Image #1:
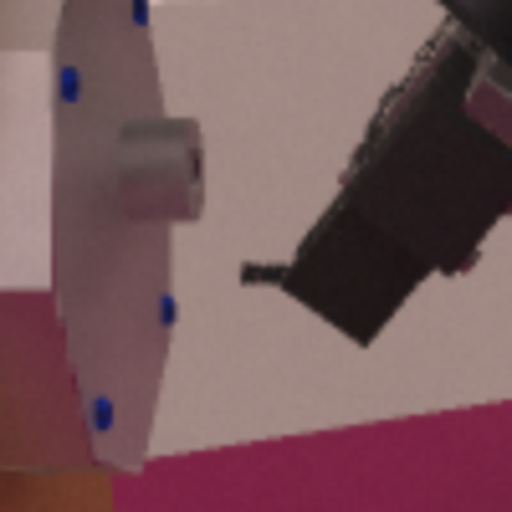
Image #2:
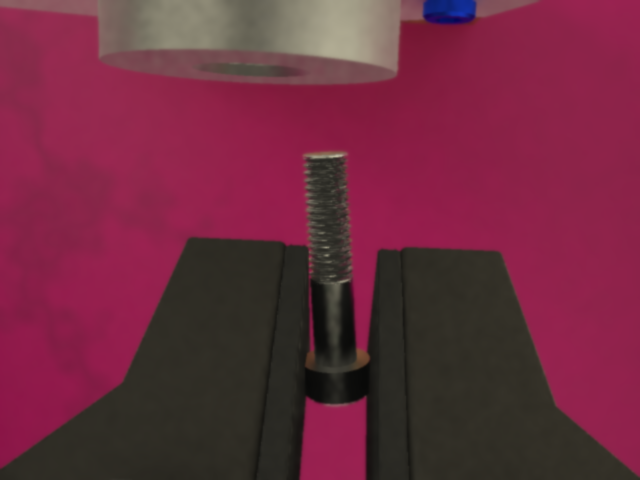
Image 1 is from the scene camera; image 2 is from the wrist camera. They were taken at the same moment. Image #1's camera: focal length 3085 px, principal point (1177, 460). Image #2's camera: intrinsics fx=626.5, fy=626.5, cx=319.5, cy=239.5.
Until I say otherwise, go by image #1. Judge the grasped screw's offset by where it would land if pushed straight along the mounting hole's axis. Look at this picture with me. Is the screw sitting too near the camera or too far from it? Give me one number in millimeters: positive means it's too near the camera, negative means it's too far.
-8 mm
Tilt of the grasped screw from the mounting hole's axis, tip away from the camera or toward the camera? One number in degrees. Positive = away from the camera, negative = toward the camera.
-6
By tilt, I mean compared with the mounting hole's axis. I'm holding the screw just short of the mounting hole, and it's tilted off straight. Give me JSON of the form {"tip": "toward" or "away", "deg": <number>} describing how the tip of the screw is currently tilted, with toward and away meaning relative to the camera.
{"tip": "toward", "deg": 6}
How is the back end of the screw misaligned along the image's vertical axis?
Tilted down
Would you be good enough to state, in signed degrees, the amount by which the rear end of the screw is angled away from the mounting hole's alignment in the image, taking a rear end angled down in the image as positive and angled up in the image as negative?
+2°
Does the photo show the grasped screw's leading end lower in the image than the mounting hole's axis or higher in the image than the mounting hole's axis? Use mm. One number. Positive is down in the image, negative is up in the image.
16
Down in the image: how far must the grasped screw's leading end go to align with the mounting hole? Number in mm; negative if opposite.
-16
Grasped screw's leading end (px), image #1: (240, 273)
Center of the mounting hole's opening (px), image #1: (195, 169)
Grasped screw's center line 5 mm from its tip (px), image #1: (273, 274)
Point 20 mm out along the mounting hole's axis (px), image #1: (328, 168)
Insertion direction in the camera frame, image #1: [-0.99, 0.02, -0.12]
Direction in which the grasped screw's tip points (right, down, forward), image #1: [-0.97, -0.01, -0.22]
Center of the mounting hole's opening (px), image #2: (252, 70)
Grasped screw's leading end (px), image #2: (324, 153)
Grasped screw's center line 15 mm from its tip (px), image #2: (333, 320)
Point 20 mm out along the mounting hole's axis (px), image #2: (244, 407)
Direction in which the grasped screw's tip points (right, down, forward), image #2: [-0.05, -0.98, -0.21]
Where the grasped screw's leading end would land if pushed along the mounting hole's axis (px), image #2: (327, 95)
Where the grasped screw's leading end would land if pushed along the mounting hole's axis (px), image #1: (208, 274)
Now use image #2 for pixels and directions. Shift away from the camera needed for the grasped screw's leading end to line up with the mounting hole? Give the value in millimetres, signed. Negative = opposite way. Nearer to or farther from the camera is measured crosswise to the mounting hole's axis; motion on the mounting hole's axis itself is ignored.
-18
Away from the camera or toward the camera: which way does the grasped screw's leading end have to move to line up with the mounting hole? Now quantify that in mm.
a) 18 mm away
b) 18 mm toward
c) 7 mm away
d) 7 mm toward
b
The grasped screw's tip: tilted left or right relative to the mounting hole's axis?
Left
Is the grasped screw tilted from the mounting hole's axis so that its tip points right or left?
Left
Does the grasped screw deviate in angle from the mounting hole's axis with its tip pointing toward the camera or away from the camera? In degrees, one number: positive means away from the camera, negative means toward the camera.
-3
